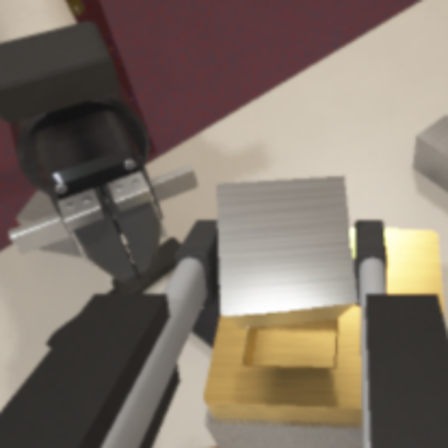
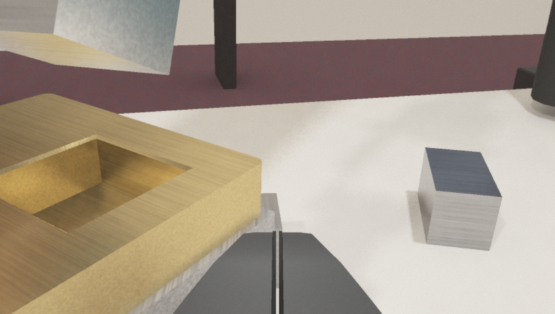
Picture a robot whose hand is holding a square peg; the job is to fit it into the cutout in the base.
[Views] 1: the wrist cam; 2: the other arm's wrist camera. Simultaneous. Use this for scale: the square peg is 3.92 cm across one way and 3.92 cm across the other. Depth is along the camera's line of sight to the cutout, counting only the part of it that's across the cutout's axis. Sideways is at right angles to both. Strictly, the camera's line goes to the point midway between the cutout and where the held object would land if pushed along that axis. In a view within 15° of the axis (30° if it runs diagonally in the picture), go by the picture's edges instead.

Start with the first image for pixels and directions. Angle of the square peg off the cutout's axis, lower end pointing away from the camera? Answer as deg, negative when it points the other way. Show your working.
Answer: If it were straight, the square peg would be seen about 34° from end-on
It's seen about 8° from end-on
Its tail end leans 34 - 8 = 26° closer to the camera, so its lower end points farther from the camera
Answer: 26
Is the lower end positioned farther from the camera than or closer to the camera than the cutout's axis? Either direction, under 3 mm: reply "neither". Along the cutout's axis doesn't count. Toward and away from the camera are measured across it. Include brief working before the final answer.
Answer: The first image: lower end at [286, 275], cutout at [293, 324]
The second image: lower end at [54, 52], cutout at [84, 174]
Let g be the gap along the axis, d the offset away from the first image's camera, and s the offset to the right in the first image
s ≈ 0.4 mm
In the first image it looks 20.0 mm out along the axis: 0.48 g + 0.88 d = 20.0
In the second image it looks 30.0 mm out along the axis: 0.9 g - 0.33 d + 0.28 s = 30.0
Solving: g = 34.6 mm, d = 3.8 mm
Answer: Farther
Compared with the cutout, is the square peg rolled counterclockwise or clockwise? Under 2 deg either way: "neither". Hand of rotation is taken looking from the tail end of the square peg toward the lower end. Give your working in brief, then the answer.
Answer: Across its lower end, its midline runs from [238, 279] to [333, 271]
Matched to the cutout, that would run from [239, 271] to [333, 279]
So it's rolled about 9° counterclockwise
Answer: Counterclockwise
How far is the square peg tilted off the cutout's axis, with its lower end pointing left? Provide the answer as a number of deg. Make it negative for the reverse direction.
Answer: 1
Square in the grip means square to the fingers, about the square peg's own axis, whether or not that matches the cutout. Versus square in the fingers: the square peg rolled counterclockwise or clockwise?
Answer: Counterclockwise
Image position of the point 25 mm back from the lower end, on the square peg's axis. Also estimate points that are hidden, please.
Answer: [286, 265]
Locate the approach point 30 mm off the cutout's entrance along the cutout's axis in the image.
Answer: [287, 289]
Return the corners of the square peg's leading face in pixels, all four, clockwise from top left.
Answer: [236, 233], [329, 226], [337, 318], [241, 328]
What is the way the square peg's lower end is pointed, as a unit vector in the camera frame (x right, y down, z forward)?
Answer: [-0.11, 0.28, 0.95]
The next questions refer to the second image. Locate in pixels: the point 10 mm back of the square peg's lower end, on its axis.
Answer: [60, 10]
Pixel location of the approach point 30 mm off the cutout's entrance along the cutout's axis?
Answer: [69, 67]
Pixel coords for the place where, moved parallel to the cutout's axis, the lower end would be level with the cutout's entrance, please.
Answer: [74, 180]
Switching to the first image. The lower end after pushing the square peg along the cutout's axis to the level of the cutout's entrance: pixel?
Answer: [293, 316]
